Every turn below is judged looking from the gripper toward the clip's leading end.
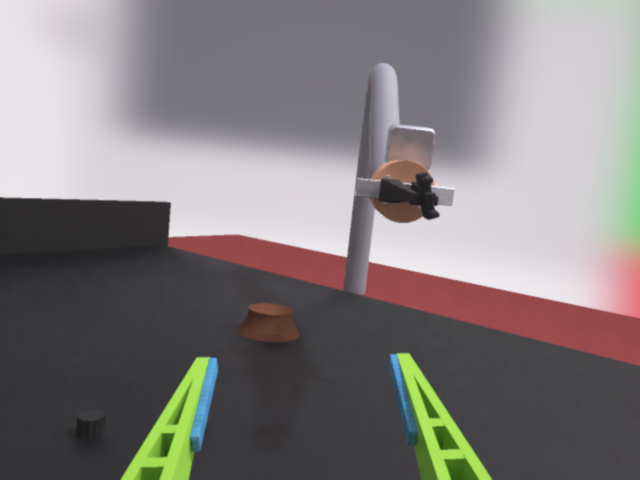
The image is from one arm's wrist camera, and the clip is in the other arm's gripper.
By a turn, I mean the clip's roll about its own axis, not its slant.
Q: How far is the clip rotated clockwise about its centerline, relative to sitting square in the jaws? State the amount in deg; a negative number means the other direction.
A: 18

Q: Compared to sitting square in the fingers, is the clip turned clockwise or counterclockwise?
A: Clockwise
